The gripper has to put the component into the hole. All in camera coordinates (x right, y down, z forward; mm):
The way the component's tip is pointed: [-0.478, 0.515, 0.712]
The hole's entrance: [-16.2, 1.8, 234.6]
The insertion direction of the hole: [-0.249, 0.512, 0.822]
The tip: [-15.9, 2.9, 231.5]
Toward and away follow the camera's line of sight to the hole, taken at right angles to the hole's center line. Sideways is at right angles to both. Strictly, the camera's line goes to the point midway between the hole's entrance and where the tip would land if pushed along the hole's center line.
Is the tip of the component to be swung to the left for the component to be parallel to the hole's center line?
no

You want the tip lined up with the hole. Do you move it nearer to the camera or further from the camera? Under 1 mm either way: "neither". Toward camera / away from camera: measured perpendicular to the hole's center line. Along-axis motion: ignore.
further

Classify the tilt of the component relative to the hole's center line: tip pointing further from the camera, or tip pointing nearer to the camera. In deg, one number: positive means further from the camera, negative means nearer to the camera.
-7
